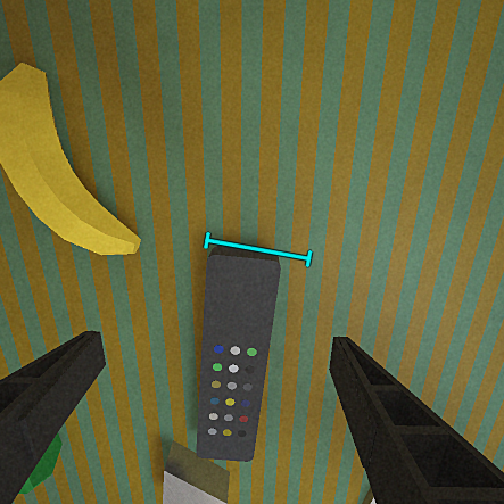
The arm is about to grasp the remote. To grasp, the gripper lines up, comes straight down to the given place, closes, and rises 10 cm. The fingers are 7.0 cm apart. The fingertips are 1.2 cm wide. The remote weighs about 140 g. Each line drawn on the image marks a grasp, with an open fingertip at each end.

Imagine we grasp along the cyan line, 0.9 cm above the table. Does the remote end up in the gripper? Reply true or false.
false
